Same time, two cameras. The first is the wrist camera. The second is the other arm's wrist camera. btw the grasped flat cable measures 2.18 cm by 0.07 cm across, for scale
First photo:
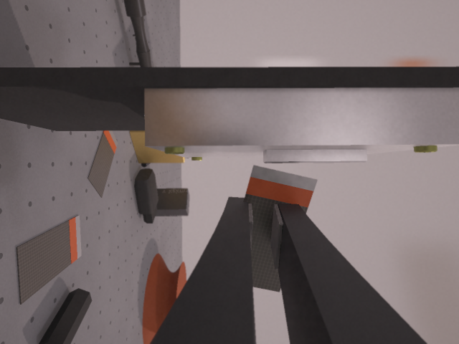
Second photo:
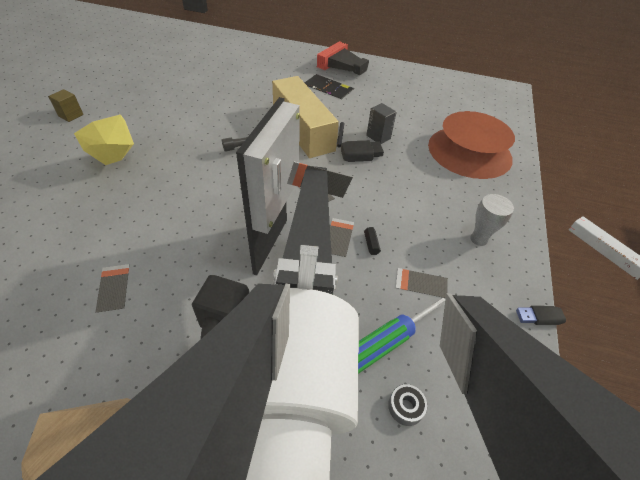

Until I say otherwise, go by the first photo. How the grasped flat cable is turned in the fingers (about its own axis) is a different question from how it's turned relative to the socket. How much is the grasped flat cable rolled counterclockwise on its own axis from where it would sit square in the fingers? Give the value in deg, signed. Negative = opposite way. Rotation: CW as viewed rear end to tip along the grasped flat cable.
-4
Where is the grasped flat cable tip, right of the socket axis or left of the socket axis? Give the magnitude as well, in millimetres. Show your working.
Tip at (285, 172), socket at (313, 162)
Gap along the axis ≈ 2.8 mm
Pushed straight in, it lands at (285, 163)
Its miss has a component of 27.7 px left
Scale that way ≈ 3.38 px/mm
Offset = 27.7 / 3.38 = 8.2 mm
Answer: Left, 8.2 mm
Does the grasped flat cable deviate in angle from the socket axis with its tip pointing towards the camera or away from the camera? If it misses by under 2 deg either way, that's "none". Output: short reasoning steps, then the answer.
If it were straight, the grasped flat cable would be seen about 91° from end-on
It's seen about 103° from end-on
Its rear end leans 103 - 91 = 12° away from the camera, so its tip points towards the camera
Answer: Towards
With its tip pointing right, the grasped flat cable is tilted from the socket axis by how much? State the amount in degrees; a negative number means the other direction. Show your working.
Tip at (285, 172)
30 mm back along its center line: (261, 251)
If it were straight, that would be at (286, 264)
The difference has a component of 26.6 px left
At about 2.98 px/mm, that's 26.6 / 2.98 = 8.9 mm
Its rear end leans asin(8.9 / 30) = 17° that way, so its tip points right
Answer: 17
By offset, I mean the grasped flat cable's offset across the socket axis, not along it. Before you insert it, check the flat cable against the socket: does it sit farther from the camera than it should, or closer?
Farther
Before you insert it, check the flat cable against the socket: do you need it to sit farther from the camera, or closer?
Closer
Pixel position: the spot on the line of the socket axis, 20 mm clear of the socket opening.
(314, 234)
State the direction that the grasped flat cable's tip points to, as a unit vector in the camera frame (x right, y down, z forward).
[0.23, -0.94, -0.24]
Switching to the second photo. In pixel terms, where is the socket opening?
(279, 177)
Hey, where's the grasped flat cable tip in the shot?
(290, 172)
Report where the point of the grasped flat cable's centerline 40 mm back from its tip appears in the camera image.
(342, 186)
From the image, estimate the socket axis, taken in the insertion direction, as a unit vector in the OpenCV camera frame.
[-0.95, -0.27, 0.17]
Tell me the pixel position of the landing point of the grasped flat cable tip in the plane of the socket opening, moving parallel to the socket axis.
(286, 171)
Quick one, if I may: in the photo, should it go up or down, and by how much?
Down, 5.1 mm
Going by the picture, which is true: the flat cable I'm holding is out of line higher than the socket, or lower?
higher
